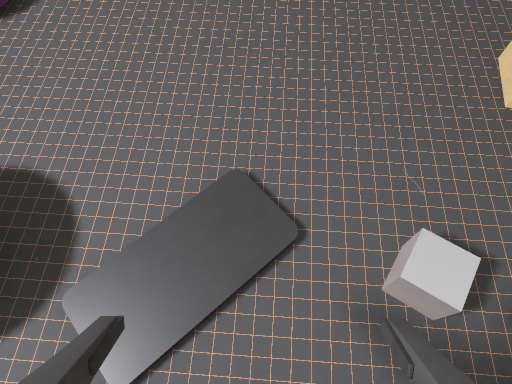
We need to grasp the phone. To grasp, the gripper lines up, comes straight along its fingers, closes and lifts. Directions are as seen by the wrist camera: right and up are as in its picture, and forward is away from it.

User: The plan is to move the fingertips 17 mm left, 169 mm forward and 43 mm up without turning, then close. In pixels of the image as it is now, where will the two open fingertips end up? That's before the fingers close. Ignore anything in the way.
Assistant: (180, 192) and (285, 193)

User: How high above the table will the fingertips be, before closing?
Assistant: 7 mm

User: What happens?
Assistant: It slips out of the fingers as they lift.
